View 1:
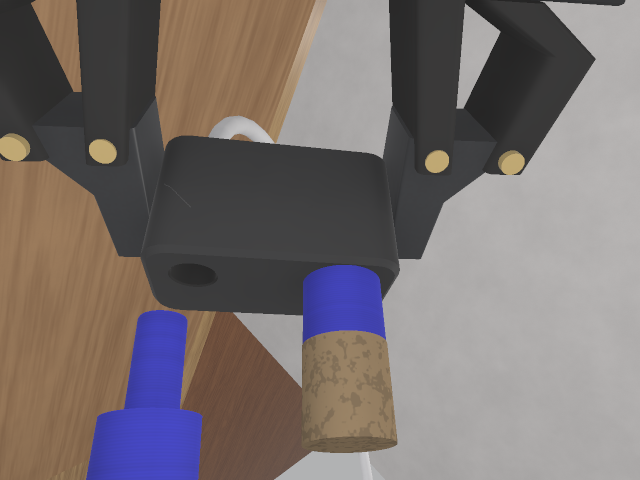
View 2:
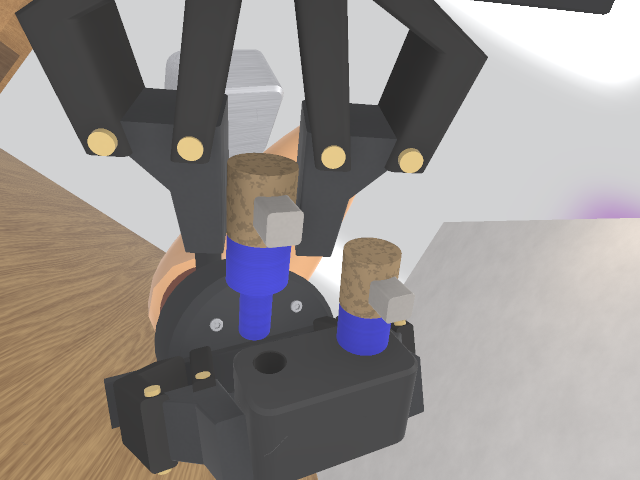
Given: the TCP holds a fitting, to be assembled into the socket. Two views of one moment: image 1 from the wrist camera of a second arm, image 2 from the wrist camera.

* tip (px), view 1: x=163, y=318
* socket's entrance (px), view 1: x=193, y=275
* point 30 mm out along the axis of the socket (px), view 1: x=167, y=442
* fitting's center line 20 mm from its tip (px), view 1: x=148, y=441
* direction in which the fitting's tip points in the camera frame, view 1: [-0.07, -0.85, 0.52]
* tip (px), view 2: x=254, y=330
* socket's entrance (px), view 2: x=269, y=361
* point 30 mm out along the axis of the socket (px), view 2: x=269, y=268
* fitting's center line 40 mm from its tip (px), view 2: x=262, y=192
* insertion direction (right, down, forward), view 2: [-0.05, 0.89, 0.45]
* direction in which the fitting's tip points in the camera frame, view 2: [-0.11, 0.89, 0.45]
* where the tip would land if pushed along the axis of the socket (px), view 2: x=254, y=359
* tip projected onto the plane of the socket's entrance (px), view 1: x=172, y=268
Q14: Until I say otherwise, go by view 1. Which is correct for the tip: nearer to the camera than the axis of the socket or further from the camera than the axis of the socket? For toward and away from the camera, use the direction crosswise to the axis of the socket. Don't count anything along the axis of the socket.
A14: nearer
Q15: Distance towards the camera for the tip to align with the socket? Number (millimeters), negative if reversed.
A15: -2
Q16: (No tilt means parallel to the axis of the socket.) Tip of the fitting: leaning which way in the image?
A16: Left
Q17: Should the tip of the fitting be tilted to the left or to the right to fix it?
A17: The tip should be tilted to the right.
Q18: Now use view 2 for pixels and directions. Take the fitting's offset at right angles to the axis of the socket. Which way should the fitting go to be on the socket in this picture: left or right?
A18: right
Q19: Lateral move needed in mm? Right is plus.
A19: 4 mm
